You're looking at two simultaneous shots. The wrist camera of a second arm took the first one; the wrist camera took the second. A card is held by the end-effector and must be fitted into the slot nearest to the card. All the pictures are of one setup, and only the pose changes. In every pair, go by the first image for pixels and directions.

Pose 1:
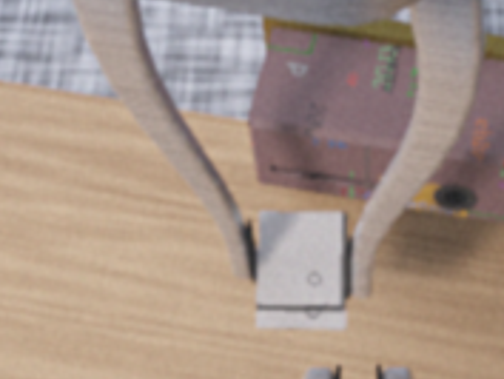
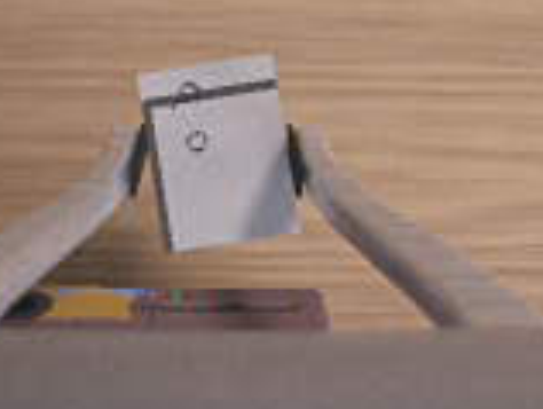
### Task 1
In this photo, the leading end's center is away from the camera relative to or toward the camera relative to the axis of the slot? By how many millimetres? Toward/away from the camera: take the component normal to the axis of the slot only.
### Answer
Toward, 2.2 mm
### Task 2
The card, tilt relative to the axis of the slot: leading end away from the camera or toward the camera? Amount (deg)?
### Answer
Toward, 15.0 degrees
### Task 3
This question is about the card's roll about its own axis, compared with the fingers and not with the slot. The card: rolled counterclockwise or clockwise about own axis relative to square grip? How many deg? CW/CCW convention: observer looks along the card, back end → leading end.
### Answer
Clockwise, 1.3 degrees
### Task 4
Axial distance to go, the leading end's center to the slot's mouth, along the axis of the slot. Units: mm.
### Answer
14.0 mm

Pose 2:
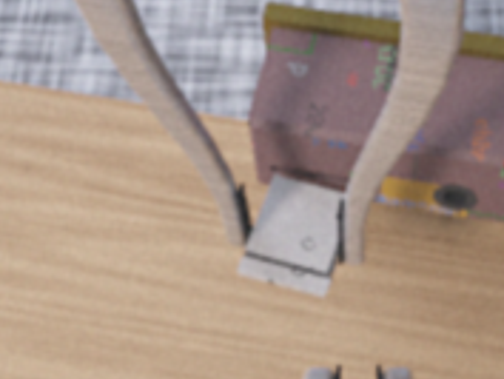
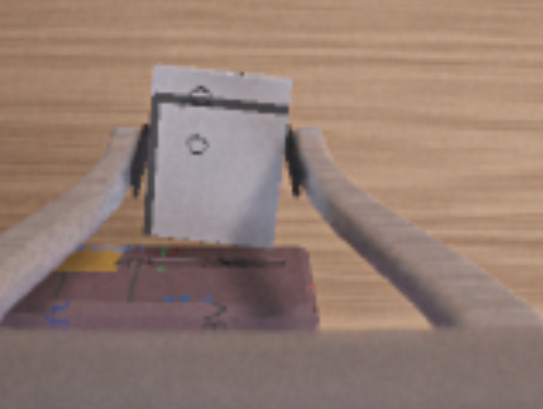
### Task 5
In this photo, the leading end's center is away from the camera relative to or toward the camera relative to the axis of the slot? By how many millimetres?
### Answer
Toward, 2.5 mm
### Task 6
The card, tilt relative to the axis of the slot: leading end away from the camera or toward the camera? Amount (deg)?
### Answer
Away, 0.9 degrees
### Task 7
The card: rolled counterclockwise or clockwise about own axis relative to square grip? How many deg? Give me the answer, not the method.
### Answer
Clockwise, 4.1 degrees
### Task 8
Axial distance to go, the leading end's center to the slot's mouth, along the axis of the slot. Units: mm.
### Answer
5.5 mm

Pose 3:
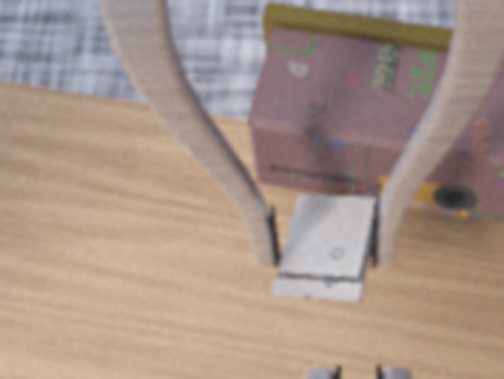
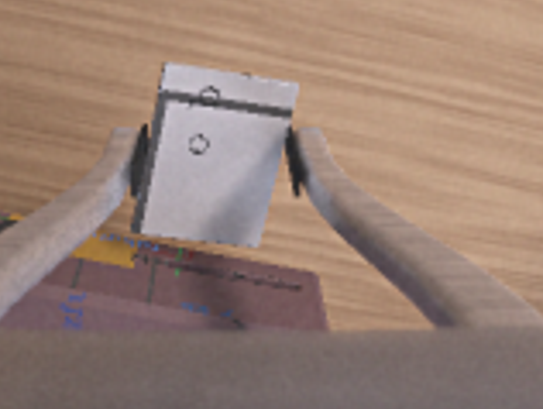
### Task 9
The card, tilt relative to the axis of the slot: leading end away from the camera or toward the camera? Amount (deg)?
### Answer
Away, 0.3 degrees
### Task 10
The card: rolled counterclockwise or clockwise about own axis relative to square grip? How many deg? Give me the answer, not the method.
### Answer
Counterclockwise, 11.4 degrees
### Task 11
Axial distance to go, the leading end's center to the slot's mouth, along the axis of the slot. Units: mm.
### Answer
5.8 mm

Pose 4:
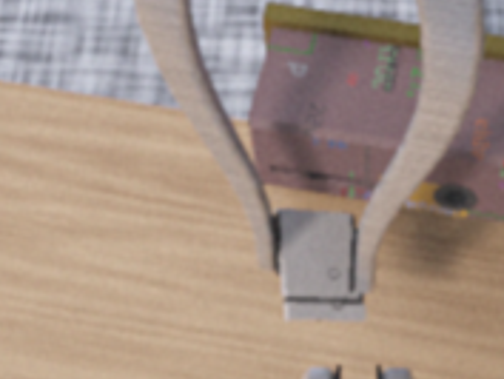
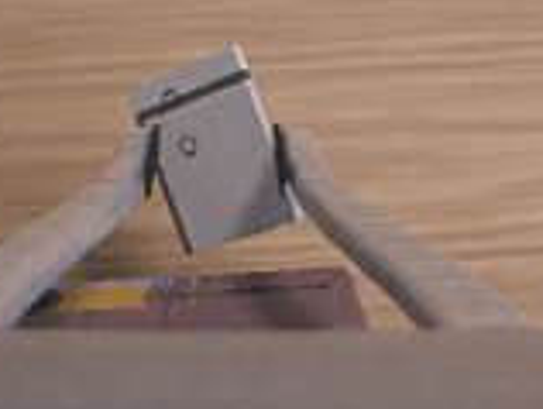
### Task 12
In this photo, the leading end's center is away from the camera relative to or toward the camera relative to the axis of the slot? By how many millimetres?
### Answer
Away, 6.4 mm
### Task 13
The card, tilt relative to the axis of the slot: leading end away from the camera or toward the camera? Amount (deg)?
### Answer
Toward, 10.1 degrees
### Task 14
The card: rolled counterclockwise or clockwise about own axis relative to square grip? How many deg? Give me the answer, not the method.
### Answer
Clockwise, 30.0 degrees
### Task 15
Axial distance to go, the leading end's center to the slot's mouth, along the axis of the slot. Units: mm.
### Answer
7.2 mm

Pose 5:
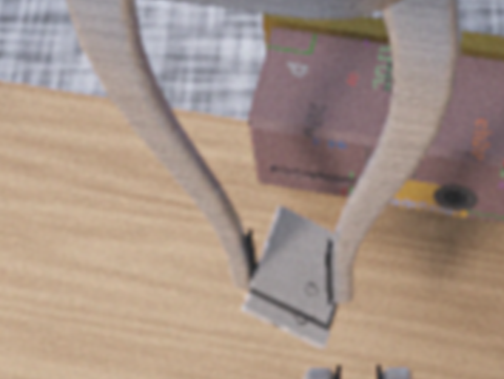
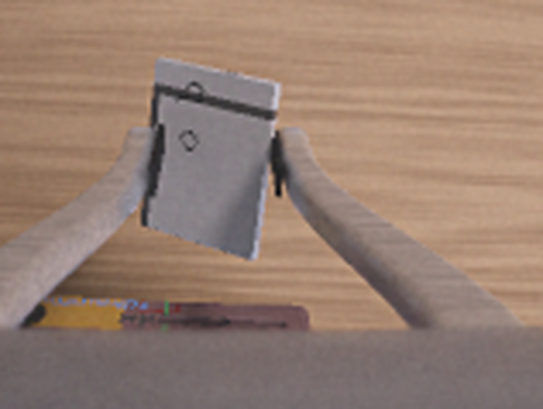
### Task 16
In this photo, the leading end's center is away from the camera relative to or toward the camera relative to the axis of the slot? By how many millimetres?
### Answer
Toward, 2.7 mm
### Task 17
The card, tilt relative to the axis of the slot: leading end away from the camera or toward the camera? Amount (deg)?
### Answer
Toward, 1.9 degrees
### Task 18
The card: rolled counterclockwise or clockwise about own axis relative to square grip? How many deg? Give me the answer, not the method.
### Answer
Clockwise, 29.7 degrees
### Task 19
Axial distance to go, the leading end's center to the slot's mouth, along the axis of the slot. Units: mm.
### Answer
17.3 mm
